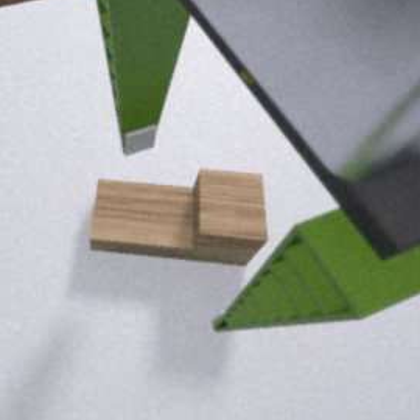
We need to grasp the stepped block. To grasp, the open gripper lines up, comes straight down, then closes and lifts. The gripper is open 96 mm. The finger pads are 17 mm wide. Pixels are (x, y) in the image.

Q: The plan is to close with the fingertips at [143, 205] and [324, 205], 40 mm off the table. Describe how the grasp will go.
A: The fingers miss it, and close on air.
